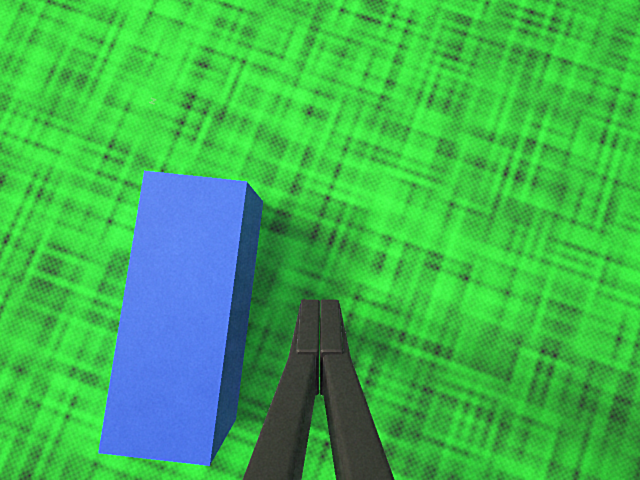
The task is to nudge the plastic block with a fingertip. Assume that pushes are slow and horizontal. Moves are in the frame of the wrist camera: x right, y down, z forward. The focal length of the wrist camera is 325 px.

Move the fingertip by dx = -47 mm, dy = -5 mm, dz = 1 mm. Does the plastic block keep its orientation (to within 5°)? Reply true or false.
true

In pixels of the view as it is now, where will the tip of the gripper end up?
(200, 305)
